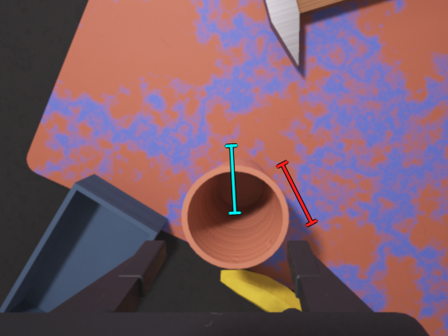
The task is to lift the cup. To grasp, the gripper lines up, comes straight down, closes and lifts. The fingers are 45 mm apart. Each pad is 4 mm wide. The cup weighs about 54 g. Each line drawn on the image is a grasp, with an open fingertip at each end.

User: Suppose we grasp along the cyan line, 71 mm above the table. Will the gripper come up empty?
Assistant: No.
